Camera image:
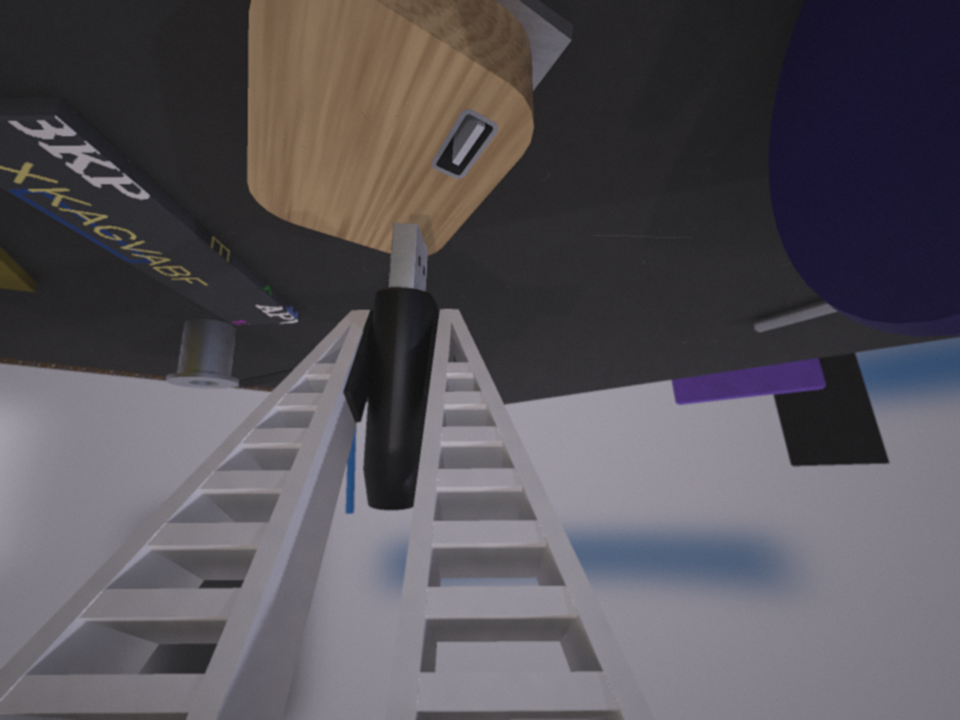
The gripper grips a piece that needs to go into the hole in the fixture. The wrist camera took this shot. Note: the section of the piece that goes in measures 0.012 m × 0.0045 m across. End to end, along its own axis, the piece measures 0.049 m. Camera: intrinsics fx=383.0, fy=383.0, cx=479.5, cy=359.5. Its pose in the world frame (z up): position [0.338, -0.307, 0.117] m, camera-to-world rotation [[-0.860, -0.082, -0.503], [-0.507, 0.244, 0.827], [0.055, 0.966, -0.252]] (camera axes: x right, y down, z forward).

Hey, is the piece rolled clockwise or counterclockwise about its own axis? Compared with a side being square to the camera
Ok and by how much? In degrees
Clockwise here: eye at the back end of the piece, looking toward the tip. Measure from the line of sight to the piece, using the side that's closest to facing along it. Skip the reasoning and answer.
Counterclockwise, 12 degrees
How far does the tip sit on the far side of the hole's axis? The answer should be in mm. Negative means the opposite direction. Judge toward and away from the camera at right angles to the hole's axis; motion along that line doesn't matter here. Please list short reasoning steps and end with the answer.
Tip at [411, 236], hole at [463, 147]
Gap along the axis ≈ 12.3 mm
Pushed straight in, it lands at [416, 184]
Its miss has a component of 42.6 px to the far side
Scale that way ≈ 4.06 px/mm
Offset = 42.6 / 4.06 = 10.5 mm
Answer: 10.5
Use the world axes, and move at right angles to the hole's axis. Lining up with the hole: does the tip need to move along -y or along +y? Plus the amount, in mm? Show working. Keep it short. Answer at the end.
Move right ≈ 8.2 mm, along [-0.93, -0.37, 0.08]
Move to the far side ≈ -10.5 mm, along [-0.37, 0.93, 0.03]
y: 8.2 × -0.37 + -10.5 × 0.93 = -12.8 mm
Answer: -y, 12.8 mm
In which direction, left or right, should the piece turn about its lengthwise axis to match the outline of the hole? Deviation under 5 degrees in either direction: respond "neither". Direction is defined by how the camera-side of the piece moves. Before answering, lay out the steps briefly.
Across its tip, its midline runs from [400, 236] to [423, 237]
Matched to the hole, that would run from [400, 233] to [422, 239]
So it's rolled about 31° left
Answer: Right
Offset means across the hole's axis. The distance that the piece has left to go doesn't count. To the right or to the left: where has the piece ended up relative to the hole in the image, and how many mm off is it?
To the left, 8.2 mm
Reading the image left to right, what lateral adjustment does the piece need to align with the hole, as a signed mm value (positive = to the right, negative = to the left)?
+8.2 mm
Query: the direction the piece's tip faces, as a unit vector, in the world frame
[0.00, -0.18, -0.98]
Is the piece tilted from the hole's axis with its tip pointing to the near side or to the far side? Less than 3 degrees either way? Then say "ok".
Near side
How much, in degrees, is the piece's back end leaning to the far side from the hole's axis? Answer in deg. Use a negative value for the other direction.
12
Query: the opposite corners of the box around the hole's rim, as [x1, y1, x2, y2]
[434, 112, 494, 176]
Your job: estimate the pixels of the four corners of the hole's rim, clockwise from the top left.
[467, 112], [494, 127], [459, 176], [434, 165]
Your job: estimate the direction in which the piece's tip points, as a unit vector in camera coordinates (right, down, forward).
[0.04, -0.99, 0.10]
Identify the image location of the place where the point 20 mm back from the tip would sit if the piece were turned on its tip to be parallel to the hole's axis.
[403, 334]
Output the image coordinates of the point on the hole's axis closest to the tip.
[460, 205]
